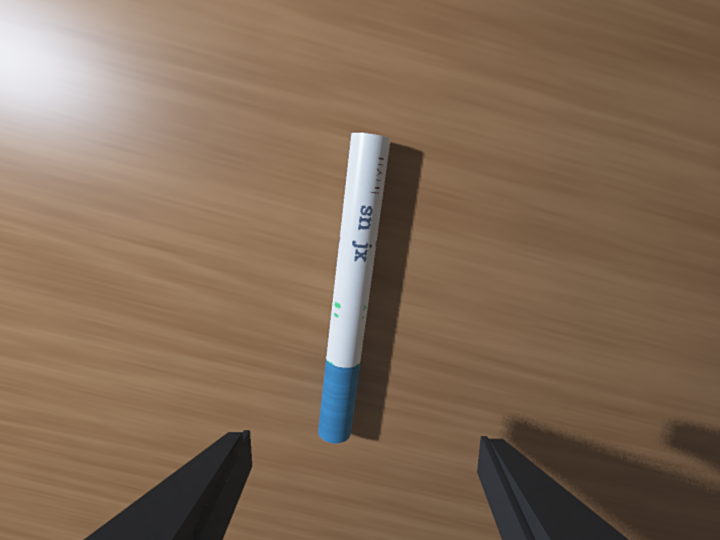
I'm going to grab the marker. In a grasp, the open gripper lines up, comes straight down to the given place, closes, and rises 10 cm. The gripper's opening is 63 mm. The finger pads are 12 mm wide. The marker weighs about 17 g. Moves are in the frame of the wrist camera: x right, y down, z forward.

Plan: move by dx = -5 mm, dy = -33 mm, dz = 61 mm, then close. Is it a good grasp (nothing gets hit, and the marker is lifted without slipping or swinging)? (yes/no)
no

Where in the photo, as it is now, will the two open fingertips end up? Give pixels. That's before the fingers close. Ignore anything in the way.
(280, 308) and (423, 311)

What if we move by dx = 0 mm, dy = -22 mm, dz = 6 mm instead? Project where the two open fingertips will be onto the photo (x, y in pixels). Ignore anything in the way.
(257, 363) and (471, 368)

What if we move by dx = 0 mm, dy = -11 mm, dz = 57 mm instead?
(289, 359) and (436, 363)

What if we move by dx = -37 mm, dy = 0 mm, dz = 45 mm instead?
(192, 394) and (350, 398)

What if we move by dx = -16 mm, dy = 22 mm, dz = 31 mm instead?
(233, 468) and (407, 472)

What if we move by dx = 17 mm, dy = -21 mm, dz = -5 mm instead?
(311, 378) and (549, 383)

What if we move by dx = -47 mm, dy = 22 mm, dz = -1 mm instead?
(80, 528) and (306, 535)
